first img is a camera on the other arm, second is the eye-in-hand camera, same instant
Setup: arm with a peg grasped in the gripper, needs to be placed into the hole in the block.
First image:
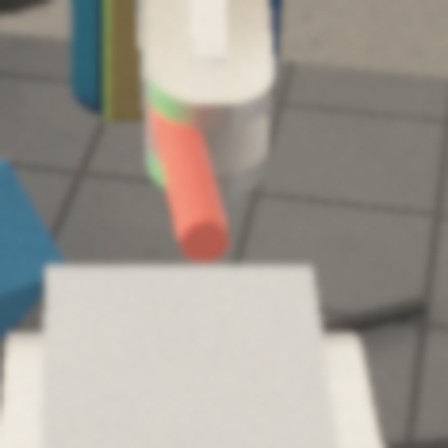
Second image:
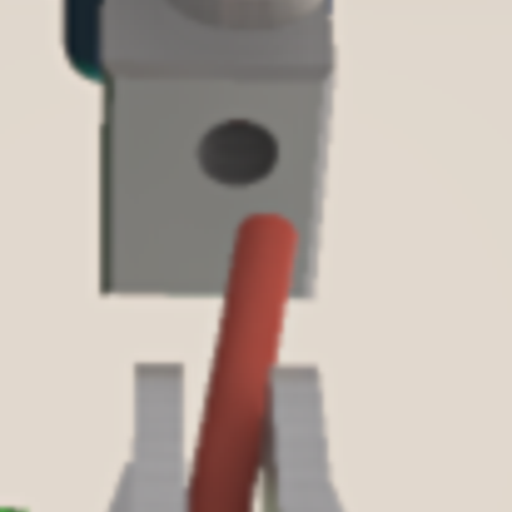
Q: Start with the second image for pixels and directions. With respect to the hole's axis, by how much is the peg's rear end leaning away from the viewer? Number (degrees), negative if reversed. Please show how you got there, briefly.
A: If it were straight, the peg would be seen about 38° from end-on
It's seen about 42° from end-on
Its rear end leans 42 - 38 = 4° away from the viewer, so its tip points toward the viewer
=> 4

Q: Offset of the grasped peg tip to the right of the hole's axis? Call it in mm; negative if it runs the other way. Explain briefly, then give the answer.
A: Tip at [267, 235], hole at [237, 153]
Gap along the axis ≈ 9.1 mm
Pushed straight in, it lands at [262, 164]
Its miss has a component of 24.4 px to the right
Scale that way ≈ 12.75 px/mm
Offset = 24.4 / 12.75 = 1.9 mm
=> 1.9

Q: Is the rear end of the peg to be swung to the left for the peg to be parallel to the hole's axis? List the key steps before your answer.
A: Tip at [267, 235]
20 mm back along its center line: [233, 425]
If it were straight, that would be at [277, 415]
The difference has a component of 44.7 px to the left
At about 14.49 px/mm, that's 44.7 / 14.49 = 3.1 mm
Its rear end leans asin(3.1 / 20) = 9° that way, so its tip points to the right
=> no

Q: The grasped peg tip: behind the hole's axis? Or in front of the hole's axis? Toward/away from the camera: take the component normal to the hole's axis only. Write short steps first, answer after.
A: The second image: tip at [267, 235], hole at [237, 153]
The first image: tip at [204, 242], hole at [219, 321]
Let g be the gap along the axis, d the offset away from the second image's camera, and s the offset to the right in the second image
s ≈ 1.9 mm
In the second image it looks 6.3 mm out along the axis: 0.59 g + 0.81 d - 0.01 s = 6.3
In the first image it looks -0.8 mm across the axis (right is positive): -0.98 d + 0.2 s = -0.8
Solving: g = 9.1 mm, d = 1.2 mm
=> behind
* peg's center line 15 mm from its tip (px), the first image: [187, 170]
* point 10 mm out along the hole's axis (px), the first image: [214, 253]
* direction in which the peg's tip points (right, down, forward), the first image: [0.07, 0.53, -0.84]
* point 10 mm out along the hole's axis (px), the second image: [241, 232]
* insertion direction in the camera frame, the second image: [-0.01, -0.67, 0.74]
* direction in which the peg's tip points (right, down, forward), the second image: [0.14, -0.71, 0.69]
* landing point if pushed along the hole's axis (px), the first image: [209, 304]
